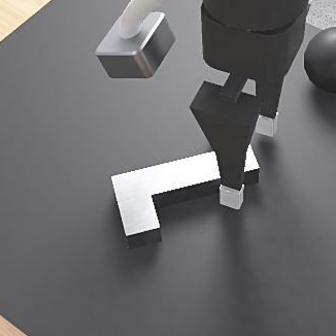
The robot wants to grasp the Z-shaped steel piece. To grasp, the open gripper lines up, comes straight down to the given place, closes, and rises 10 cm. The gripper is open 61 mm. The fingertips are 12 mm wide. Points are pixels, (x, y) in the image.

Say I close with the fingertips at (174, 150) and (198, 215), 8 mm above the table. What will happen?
It's held firmly, and lifts cleanly.
